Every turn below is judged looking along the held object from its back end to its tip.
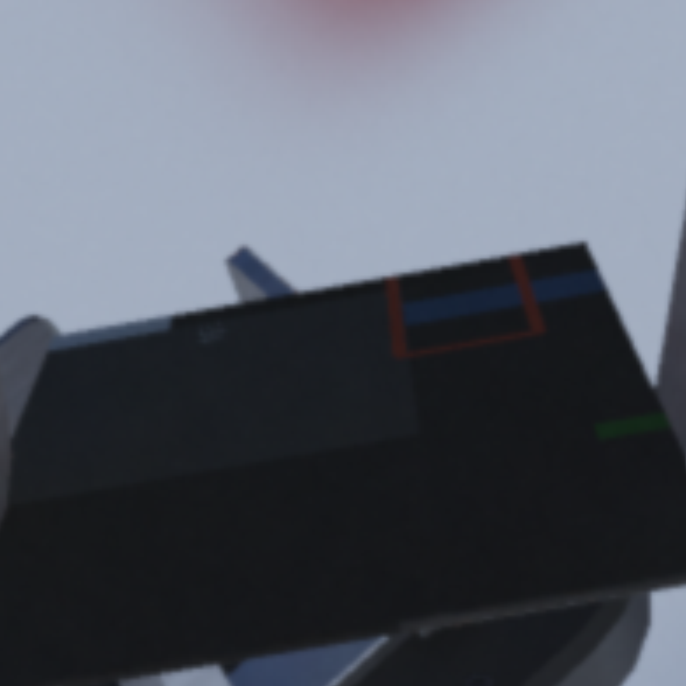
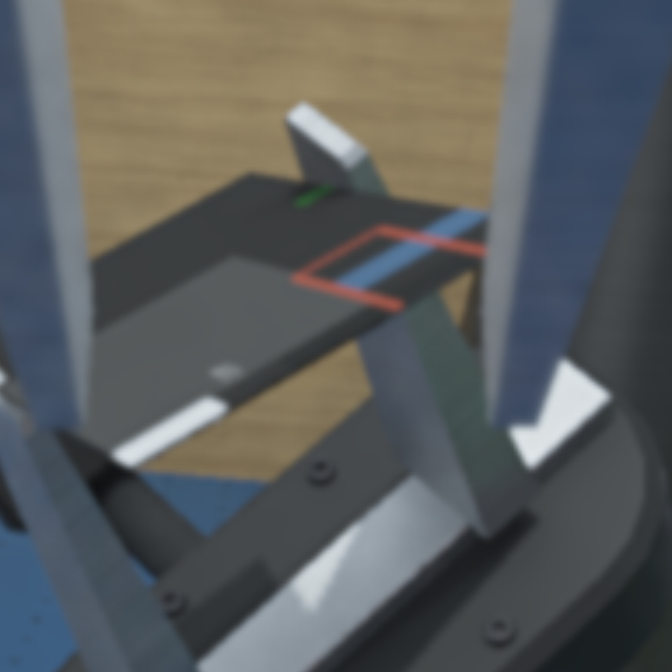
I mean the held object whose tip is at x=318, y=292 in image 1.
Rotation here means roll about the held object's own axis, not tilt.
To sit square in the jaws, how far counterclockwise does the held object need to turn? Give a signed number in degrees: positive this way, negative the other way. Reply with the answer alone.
-10
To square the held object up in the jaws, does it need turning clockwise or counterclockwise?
clockwise
